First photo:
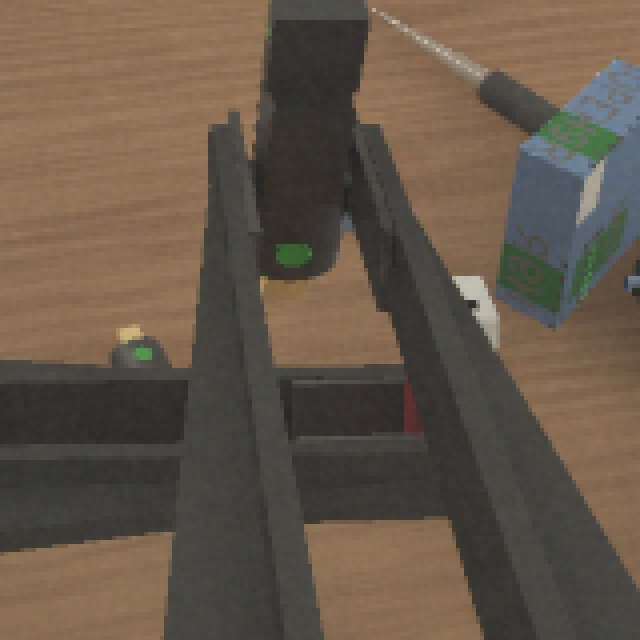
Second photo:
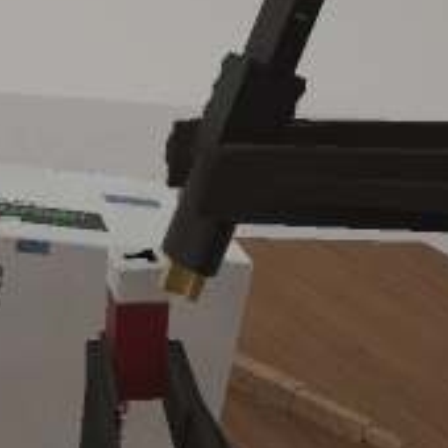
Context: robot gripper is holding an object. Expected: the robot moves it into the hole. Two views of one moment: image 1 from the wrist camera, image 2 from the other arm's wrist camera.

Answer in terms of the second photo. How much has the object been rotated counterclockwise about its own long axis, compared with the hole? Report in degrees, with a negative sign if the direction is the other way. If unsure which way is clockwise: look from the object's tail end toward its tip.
1
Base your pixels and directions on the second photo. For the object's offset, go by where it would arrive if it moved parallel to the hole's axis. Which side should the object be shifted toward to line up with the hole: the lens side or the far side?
the far side
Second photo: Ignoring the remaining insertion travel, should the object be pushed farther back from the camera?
Yes.
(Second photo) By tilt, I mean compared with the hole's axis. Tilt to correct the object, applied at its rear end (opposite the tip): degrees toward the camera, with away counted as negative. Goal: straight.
7°
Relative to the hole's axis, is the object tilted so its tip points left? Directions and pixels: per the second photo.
yes
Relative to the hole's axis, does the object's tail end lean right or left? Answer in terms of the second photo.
right
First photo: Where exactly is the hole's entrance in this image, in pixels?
(453, 296)
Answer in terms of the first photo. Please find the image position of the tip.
(281, 280)
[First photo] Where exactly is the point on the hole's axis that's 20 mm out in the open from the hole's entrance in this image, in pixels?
(461, 142)
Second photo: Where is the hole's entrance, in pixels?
(139, 256)
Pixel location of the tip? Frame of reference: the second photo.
(175, 291)
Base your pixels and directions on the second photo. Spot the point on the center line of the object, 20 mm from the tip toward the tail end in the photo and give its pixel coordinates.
(230, 155)
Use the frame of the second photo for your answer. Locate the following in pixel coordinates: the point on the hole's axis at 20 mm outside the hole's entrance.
(145, 132)
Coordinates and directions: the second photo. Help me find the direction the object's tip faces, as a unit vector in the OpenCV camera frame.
[-0.31, 0.91, 0.26]
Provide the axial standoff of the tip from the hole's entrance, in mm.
3.0
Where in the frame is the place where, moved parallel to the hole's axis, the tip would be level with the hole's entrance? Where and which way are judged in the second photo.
(174, 311)
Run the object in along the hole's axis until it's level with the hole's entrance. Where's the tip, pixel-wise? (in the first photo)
(281, 302)
